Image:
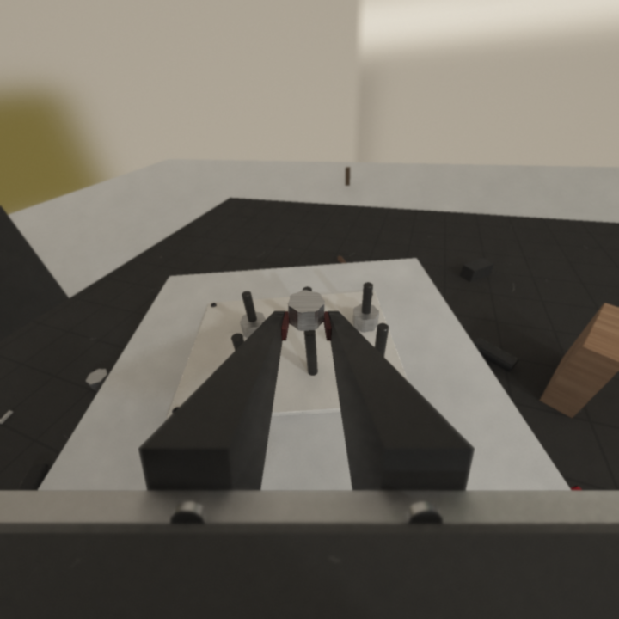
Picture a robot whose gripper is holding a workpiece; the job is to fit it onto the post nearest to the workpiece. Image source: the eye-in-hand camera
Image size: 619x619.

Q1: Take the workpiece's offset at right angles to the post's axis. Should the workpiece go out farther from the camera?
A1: Yes
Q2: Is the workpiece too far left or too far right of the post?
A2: left
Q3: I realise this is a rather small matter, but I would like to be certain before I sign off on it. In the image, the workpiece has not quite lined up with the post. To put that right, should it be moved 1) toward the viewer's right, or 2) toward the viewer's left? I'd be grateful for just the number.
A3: 1
